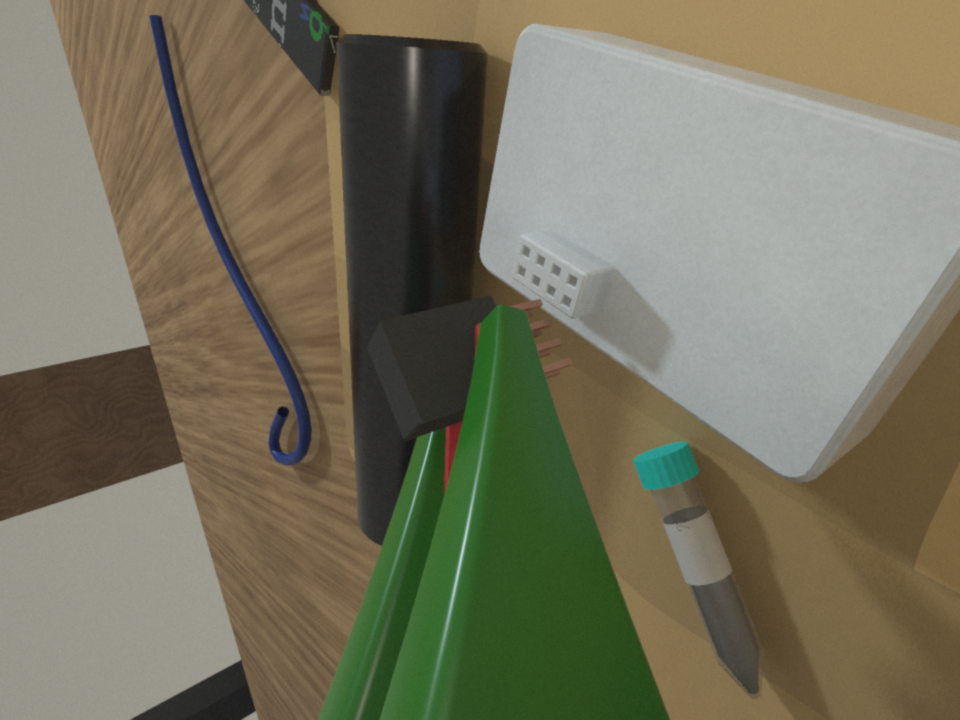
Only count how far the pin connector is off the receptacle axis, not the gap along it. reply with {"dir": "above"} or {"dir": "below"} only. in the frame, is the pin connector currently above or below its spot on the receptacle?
{"dir": "below"}
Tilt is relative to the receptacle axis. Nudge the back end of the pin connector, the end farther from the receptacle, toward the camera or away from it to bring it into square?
Toward the camera
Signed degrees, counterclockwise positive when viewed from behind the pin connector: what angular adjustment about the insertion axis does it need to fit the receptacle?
+31
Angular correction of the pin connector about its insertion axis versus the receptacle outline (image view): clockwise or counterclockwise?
counterclockwise
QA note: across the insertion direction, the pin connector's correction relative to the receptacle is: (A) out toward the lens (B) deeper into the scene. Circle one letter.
A
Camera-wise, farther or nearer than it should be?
Farther
